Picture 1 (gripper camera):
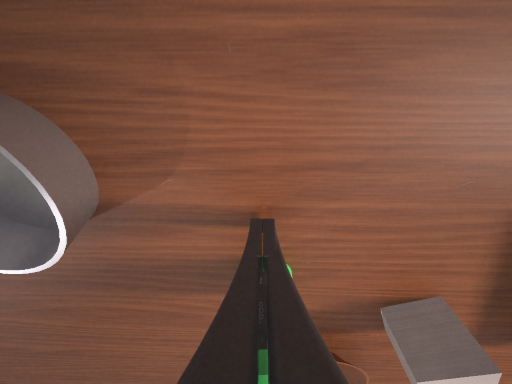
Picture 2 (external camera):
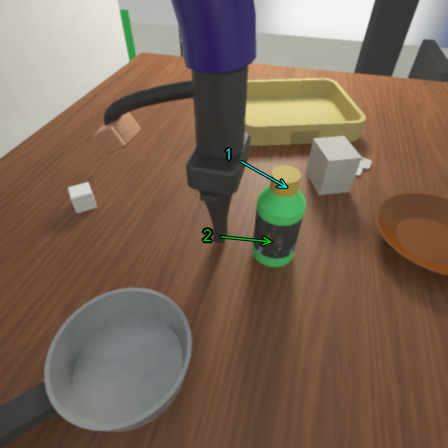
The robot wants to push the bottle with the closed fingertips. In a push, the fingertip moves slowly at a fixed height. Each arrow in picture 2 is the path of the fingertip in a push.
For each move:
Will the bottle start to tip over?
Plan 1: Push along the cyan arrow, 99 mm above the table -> Yes.
